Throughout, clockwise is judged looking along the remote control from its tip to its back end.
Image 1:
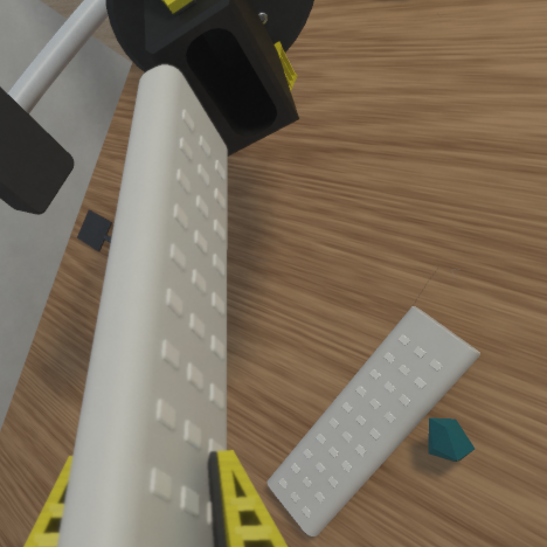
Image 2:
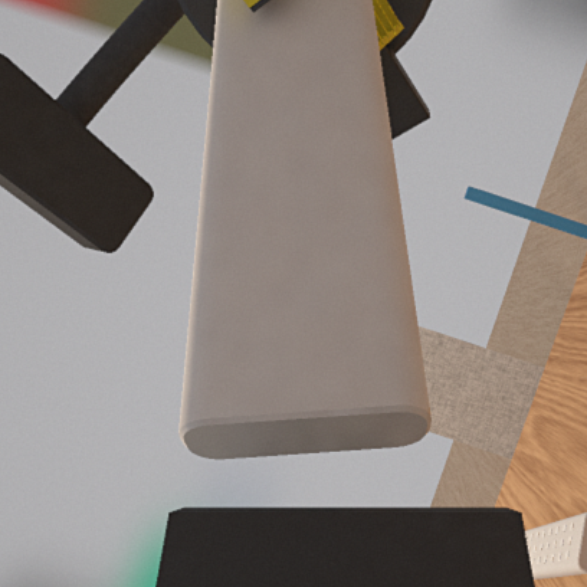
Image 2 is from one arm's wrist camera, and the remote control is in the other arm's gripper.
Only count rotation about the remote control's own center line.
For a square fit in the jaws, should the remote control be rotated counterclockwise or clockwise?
counterclockwise

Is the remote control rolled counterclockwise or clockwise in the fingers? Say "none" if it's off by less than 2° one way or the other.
clockwise

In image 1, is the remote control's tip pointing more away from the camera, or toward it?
away
